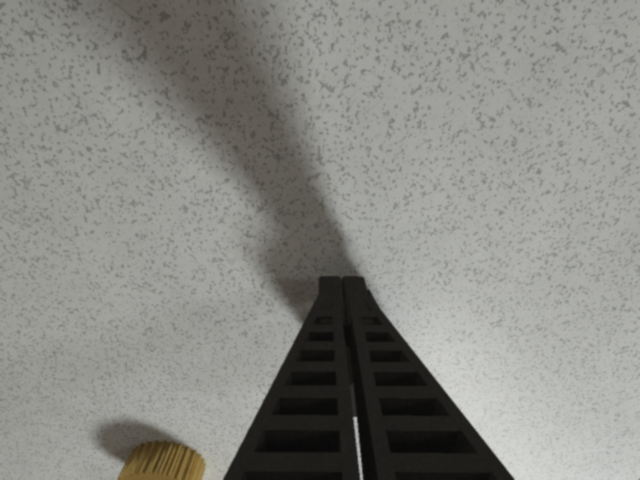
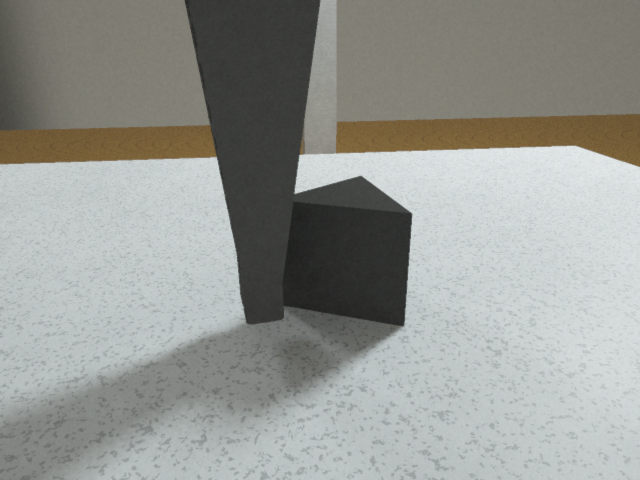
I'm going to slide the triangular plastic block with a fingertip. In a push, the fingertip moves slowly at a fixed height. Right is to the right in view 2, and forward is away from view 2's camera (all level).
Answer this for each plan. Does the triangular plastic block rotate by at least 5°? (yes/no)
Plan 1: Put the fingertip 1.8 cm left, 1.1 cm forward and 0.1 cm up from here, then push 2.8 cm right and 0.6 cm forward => no
